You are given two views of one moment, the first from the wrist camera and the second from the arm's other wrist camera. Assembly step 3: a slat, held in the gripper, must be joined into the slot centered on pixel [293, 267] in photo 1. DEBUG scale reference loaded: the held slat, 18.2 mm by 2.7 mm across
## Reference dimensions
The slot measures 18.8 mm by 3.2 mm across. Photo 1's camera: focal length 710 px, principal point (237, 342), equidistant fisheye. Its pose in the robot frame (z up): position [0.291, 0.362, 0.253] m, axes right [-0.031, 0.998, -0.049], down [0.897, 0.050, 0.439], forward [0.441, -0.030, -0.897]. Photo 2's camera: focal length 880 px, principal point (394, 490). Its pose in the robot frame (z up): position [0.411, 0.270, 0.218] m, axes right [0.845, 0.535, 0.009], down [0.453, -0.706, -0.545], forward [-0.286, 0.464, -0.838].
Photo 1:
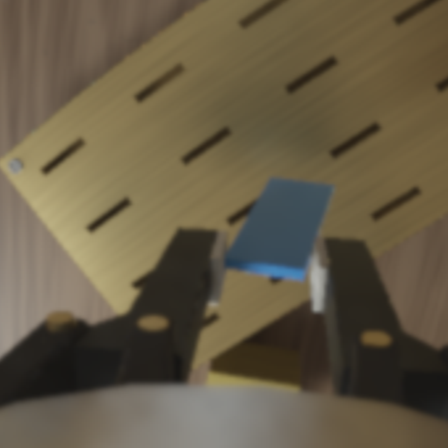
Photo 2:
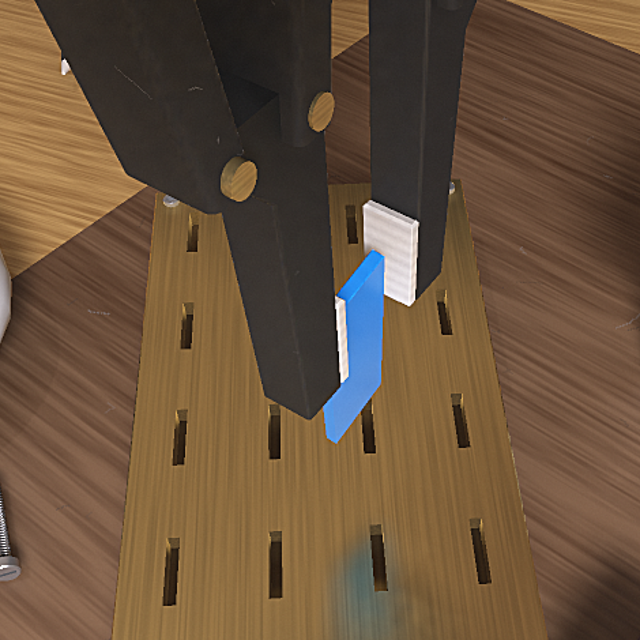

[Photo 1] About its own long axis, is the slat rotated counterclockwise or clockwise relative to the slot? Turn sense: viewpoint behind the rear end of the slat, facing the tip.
Clockwise
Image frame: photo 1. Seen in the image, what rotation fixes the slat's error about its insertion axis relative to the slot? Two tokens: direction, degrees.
anticlockwise 38
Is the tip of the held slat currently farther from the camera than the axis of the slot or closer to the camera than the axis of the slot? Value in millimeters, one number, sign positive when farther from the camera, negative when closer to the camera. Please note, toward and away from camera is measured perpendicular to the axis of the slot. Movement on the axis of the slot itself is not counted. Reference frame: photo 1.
-36
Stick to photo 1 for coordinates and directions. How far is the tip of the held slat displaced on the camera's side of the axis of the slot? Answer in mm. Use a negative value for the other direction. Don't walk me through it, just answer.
36
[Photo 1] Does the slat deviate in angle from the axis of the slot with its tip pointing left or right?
Right
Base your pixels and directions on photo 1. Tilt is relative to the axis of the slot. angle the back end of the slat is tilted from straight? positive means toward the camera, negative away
-7°
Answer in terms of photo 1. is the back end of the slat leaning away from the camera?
yes
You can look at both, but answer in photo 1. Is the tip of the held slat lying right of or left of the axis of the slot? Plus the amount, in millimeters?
5 mm right
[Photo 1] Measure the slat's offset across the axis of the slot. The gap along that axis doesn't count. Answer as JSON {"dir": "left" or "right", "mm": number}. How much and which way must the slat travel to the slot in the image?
{"dir": "left", "mm": 5}
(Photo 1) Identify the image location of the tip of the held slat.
(302, 185)
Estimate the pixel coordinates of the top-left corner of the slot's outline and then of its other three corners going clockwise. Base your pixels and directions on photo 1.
(268, 278), (314, 249), (319, 256), (273, 285)
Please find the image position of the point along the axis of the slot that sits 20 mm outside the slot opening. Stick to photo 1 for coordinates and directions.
(295, 289)
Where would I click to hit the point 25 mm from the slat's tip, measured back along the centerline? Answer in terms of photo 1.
(286, 220)
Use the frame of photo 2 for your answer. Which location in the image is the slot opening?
(480, 550)
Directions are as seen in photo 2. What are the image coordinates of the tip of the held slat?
(354, 410)
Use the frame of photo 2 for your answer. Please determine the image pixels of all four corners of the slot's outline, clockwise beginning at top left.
(468, 518), (481, 517), (491, 583), (478, 584)
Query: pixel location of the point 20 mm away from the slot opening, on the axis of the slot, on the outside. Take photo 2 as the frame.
(487, 507)
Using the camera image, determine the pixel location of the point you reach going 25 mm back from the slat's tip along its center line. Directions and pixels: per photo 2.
(352, 360)
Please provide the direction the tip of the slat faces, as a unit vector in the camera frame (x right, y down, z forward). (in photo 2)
[-0.03, 0.33, 0.94]
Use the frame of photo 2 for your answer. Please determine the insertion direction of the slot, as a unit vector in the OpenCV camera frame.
[-0.01, 0.55, 0.84]
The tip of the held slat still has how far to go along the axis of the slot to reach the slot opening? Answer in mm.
32 mm
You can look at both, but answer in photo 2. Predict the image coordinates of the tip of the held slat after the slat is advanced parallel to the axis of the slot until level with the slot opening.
(357, 485)
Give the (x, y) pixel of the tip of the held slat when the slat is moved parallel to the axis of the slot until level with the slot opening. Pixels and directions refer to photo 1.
(298, 162)
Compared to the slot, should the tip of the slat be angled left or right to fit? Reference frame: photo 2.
Right.
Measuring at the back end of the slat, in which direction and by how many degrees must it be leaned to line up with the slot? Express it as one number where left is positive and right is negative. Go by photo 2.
+2°
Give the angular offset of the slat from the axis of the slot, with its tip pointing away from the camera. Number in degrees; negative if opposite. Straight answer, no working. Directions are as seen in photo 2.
14
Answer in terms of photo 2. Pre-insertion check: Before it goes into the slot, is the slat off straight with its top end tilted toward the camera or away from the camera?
Its top end is tilted 14° toward the camera.
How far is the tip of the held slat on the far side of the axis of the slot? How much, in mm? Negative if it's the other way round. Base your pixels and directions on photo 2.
17
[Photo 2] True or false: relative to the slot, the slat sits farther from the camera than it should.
True
